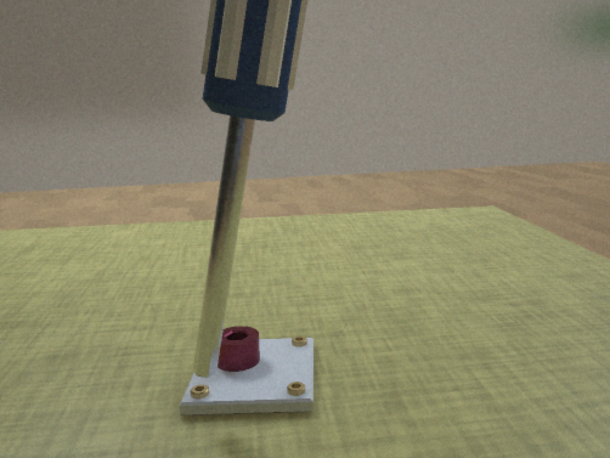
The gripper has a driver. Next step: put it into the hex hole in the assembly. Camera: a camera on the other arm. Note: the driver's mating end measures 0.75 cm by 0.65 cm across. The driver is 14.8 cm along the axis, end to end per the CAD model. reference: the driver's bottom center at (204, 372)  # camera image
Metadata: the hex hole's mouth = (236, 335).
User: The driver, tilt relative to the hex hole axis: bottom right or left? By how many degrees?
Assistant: left, 11°
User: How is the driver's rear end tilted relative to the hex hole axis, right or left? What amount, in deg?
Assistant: right, 11°
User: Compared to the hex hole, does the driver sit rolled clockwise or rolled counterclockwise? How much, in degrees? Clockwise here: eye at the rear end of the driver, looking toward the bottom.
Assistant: clockwise, 3°
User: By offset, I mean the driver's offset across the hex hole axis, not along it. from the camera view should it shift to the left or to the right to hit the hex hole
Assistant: to the right
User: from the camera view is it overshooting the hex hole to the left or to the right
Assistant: to the left
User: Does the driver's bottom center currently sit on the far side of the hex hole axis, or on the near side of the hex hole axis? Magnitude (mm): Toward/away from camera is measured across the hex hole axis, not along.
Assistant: near side, 26.9 mm
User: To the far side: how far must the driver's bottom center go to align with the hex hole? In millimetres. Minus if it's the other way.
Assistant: +26.9
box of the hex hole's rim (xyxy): [226, 331, 247, 339]
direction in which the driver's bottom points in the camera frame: [-0.17, 0.97, 0.14]
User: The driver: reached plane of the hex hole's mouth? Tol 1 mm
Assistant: yes
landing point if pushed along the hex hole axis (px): (204, 374)
